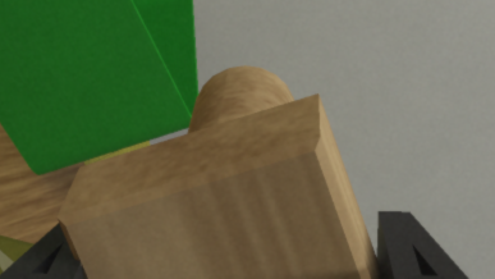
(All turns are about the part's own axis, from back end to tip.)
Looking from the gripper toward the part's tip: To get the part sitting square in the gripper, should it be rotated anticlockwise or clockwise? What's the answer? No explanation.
Clockwise
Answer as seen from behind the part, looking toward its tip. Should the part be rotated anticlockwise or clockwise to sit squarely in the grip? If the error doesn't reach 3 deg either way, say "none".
Clockwise
